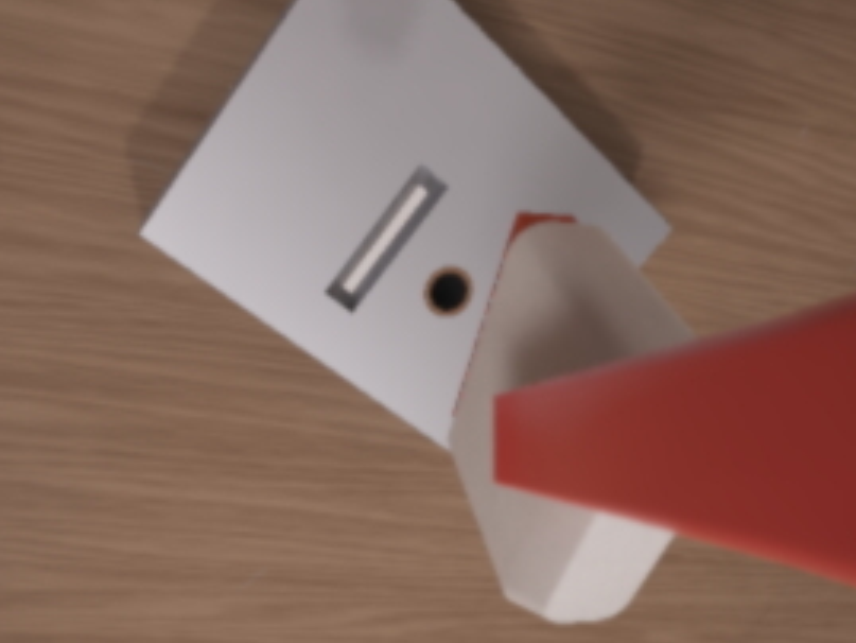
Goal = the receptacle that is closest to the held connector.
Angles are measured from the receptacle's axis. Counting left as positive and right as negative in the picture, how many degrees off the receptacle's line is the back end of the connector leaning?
1.7°

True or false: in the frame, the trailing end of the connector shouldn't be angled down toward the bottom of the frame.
True

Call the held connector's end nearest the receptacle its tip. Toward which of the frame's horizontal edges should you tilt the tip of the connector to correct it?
Toward the bottom edge

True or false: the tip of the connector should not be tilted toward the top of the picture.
True

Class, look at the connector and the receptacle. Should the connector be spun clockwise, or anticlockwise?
clockwise

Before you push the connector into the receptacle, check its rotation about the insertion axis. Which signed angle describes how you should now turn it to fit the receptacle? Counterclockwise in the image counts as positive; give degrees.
-33.0°

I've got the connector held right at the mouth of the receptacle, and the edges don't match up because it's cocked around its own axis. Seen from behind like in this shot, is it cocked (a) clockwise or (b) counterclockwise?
b
